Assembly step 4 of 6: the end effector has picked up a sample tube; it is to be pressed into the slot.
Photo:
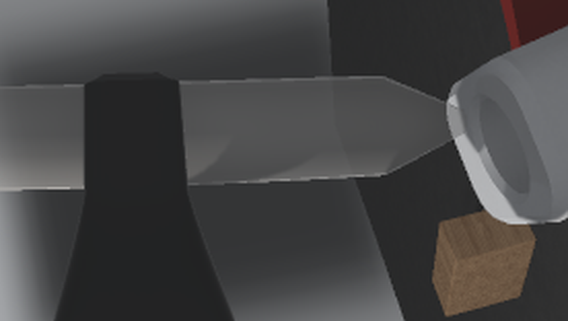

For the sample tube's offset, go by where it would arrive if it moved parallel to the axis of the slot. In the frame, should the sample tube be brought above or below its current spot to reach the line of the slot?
Below
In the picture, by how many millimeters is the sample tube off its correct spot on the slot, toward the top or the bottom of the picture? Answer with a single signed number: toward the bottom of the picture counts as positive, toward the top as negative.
-6.3 mm
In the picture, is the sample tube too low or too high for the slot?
It's too high in the picture.
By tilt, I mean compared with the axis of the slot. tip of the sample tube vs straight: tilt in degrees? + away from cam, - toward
+7°
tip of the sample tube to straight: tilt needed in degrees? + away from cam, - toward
-7°
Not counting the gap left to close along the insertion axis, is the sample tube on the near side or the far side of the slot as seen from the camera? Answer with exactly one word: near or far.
far
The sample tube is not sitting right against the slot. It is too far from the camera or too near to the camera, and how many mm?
Too far from the camera, by 3.0 mm.
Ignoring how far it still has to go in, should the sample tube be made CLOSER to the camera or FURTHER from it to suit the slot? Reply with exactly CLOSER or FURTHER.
CLOSER
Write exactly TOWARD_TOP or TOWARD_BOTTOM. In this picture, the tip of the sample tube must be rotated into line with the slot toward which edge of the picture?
TOWARD_TOP
